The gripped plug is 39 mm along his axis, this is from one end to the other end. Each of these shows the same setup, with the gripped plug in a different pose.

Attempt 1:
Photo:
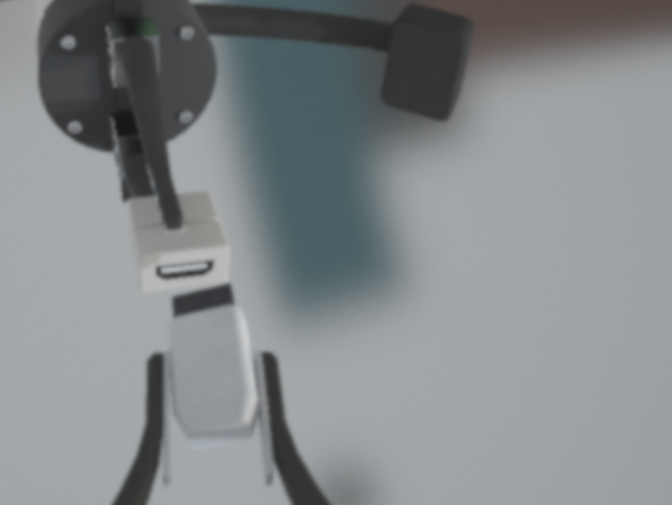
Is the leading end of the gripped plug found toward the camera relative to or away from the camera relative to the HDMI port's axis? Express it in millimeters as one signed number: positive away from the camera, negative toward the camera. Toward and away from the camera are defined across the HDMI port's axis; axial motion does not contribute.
-1.8

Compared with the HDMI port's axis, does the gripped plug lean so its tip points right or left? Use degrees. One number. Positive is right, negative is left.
7

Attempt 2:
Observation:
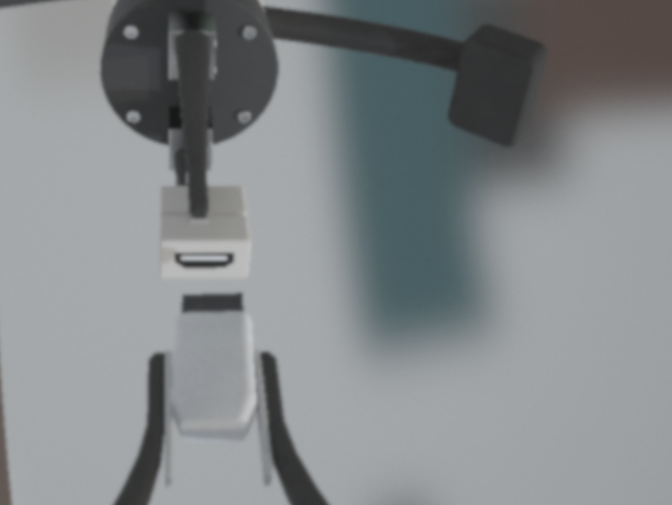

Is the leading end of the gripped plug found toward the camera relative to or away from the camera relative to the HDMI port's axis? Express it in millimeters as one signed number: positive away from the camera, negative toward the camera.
1.1

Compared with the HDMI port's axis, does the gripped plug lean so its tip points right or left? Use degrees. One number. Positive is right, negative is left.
2

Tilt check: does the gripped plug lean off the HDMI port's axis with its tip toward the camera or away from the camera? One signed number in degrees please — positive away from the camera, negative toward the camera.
3

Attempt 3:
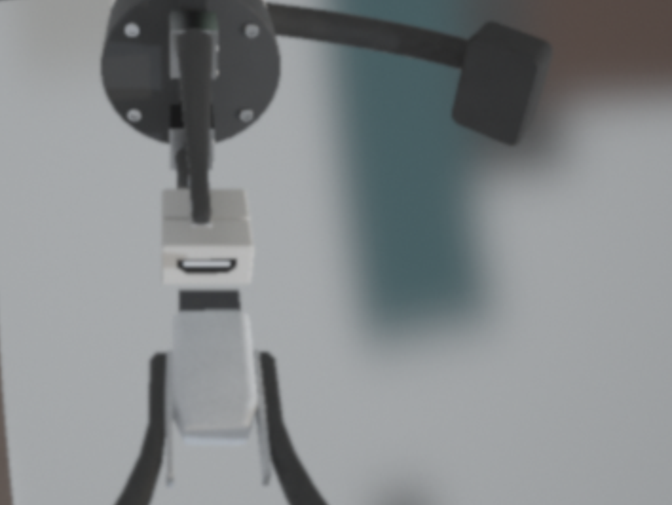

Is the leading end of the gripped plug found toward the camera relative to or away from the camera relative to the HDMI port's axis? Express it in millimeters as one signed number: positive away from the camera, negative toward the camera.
0.0

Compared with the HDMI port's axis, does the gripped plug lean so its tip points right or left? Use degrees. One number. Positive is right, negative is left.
0

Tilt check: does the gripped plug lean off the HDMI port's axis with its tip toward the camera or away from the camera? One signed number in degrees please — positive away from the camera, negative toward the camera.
0

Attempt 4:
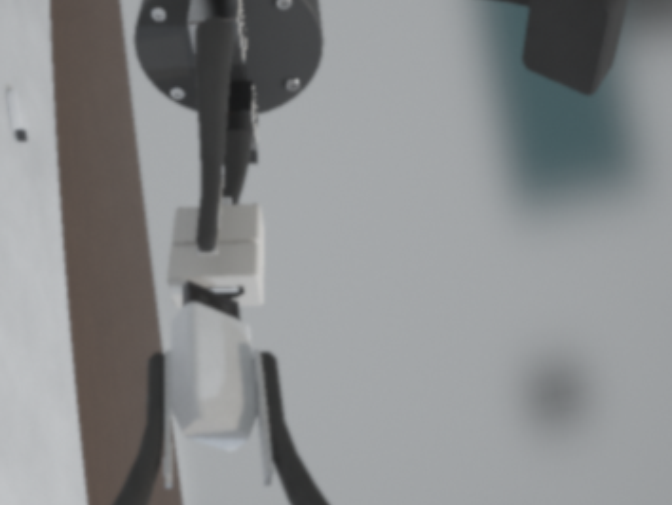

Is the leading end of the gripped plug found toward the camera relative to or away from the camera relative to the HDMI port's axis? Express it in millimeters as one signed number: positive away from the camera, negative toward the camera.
-5.6

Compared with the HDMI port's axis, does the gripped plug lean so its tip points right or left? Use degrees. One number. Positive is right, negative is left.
-6

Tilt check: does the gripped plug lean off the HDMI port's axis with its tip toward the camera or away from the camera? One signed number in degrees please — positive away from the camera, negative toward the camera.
10

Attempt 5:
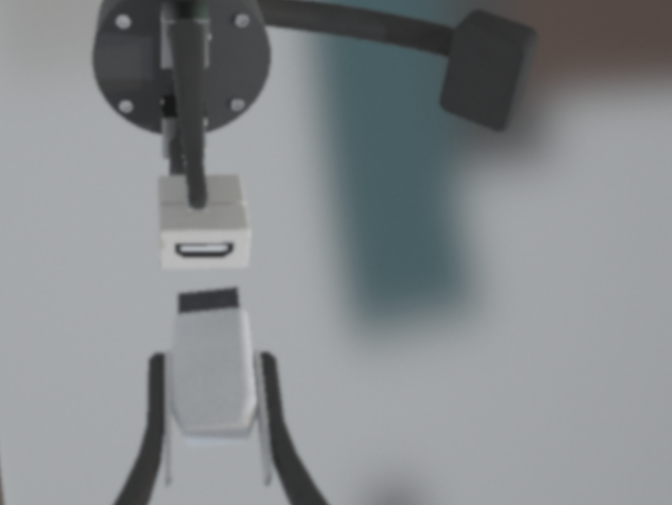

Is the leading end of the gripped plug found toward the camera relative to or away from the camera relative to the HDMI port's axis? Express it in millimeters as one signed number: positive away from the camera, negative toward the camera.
1.6

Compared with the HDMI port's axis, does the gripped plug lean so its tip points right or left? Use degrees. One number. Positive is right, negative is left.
1

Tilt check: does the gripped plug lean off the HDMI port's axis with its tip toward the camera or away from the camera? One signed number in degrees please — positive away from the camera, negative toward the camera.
0

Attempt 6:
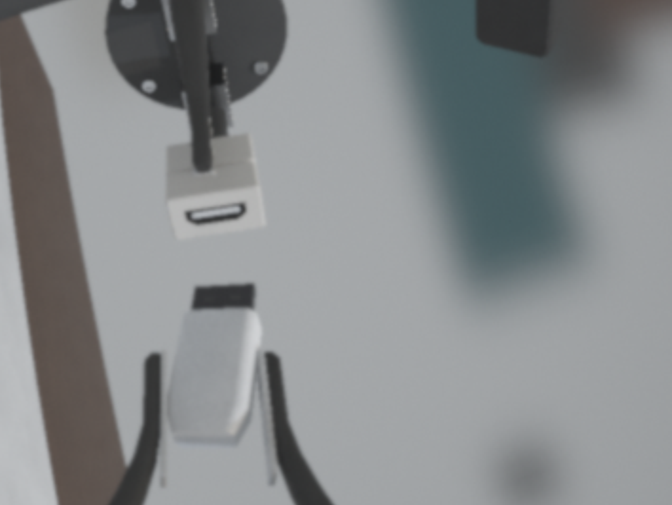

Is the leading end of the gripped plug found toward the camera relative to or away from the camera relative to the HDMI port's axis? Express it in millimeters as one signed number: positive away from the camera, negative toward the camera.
10.6

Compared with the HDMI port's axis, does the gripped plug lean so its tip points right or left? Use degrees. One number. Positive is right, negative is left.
10

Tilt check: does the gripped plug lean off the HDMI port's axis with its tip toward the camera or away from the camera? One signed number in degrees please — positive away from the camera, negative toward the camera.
-5

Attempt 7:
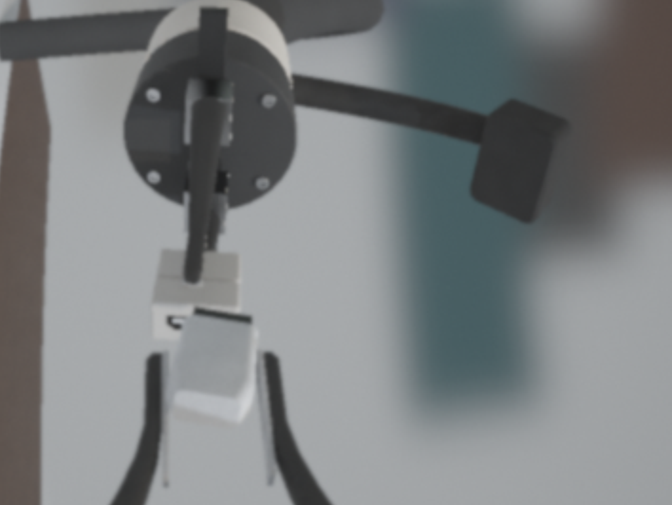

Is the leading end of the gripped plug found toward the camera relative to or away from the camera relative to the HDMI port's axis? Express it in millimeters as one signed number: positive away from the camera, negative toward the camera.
-8.8

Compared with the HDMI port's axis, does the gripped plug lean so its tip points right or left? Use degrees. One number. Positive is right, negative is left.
3

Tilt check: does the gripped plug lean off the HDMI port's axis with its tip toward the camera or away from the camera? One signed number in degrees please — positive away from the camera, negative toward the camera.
15

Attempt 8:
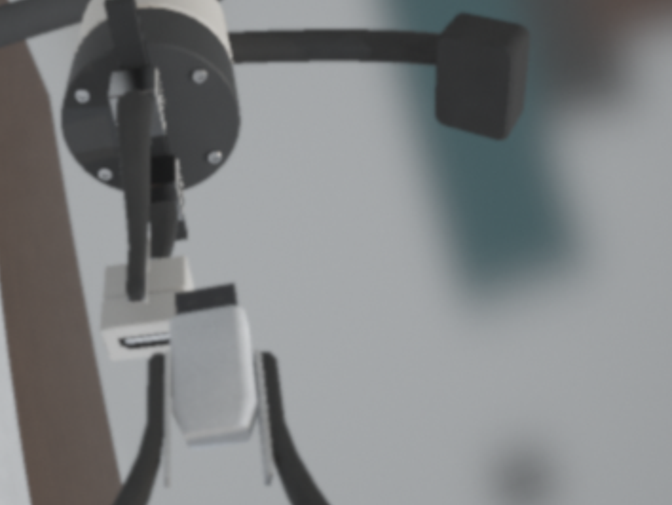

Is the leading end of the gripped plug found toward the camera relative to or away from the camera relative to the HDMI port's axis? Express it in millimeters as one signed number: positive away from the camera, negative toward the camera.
-17.0

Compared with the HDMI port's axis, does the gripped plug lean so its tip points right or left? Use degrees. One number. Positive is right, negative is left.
-1

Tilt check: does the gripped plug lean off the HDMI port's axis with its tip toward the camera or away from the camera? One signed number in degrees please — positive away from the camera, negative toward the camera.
-2
